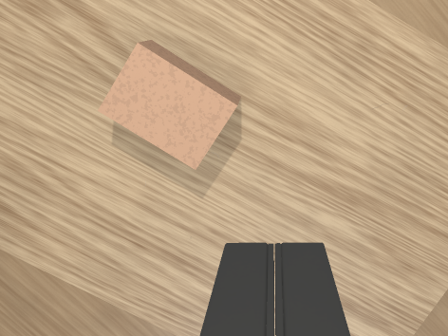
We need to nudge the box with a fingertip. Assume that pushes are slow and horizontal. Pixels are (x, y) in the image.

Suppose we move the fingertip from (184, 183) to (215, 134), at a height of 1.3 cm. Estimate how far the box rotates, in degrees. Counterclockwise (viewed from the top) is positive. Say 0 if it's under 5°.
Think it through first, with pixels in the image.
In the image, it goes mostly up.
The center of mass is at (173, 103).
The push's line passes right of the center of mass.
Pushing up, right of the center of mass, turns it counterclockwise.
Answer: 35
